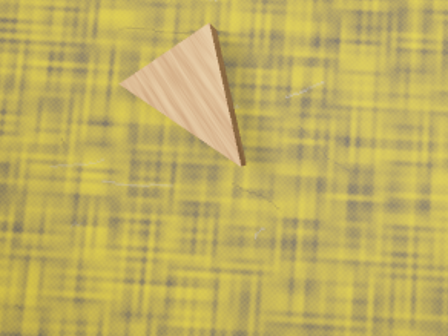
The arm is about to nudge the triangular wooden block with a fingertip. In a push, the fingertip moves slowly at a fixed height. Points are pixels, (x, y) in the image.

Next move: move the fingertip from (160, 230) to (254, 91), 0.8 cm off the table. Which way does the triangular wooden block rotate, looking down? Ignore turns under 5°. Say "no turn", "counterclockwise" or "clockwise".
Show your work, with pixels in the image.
In the image, it goes mostly up.
The center of mass is at (194, 92).
The push's line passes right of the center of mass.
Pushing up, right of the center of mass, turns it counterclockwise.
Answer: counterclockwise
